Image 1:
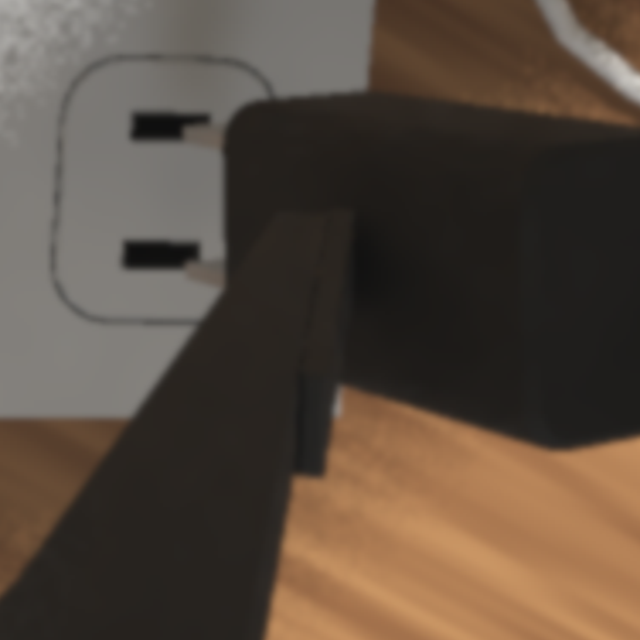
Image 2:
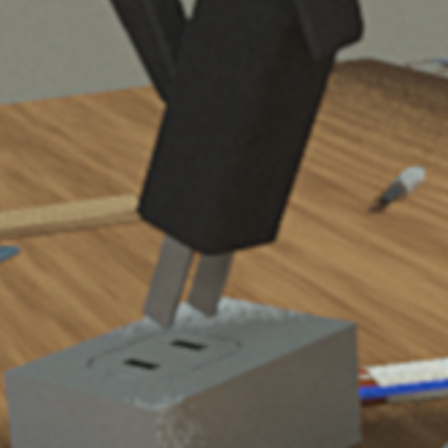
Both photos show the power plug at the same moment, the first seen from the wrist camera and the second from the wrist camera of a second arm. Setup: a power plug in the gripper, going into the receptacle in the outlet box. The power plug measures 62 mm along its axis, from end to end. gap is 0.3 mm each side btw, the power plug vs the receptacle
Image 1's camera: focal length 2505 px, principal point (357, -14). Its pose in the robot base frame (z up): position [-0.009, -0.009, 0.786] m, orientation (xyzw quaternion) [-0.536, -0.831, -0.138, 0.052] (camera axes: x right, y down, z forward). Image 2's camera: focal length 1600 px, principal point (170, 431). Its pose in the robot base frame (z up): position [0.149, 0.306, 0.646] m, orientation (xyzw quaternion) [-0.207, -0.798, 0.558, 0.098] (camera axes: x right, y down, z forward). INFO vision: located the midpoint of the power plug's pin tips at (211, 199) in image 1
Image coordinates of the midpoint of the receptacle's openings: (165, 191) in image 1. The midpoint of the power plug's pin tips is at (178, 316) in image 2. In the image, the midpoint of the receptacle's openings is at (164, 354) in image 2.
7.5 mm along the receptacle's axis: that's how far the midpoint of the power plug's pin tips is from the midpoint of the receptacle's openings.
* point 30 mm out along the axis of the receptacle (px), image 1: (222, 279)
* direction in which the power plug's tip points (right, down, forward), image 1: [-0.55, -0.04, 0.83]
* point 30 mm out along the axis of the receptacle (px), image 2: (152, 194)
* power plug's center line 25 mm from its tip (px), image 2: (217, 190)
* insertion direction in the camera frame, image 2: [0.07, 0.93, 0.36]
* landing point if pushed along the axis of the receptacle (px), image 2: (181, 355)
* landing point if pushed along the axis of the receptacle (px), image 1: (197, 179)

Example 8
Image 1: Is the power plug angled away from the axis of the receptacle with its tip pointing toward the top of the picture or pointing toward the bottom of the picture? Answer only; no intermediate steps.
down

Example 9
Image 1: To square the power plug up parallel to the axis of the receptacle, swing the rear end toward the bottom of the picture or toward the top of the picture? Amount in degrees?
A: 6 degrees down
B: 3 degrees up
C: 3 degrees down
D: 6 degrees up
A

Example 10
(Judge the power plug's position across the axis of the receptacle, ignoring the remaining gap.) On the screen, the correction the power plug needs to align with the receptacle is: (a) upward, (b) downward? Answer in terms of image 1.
(b) downward

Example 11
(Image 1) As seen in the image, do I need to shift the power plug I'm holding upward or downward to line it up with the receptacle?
downward

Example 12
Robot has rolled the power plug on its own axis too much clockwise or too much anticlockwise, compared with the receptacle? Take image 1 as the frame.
anticlockwise

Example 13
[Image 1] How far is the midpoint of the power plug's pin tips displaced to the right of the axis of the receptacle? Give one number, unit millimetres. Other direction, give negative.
3.2

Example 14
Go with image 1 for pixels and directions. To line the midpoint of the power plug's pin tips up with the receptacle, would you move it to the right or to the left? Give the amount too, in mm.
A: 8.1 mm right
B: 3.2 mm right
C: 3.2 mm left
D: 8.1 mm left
C

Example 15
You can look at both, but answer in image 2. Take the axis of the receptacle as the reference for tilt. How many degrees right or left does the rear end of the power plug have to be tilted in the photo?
20° left.

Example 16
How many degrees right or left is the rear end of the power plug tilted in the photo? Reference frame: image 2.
20° right.
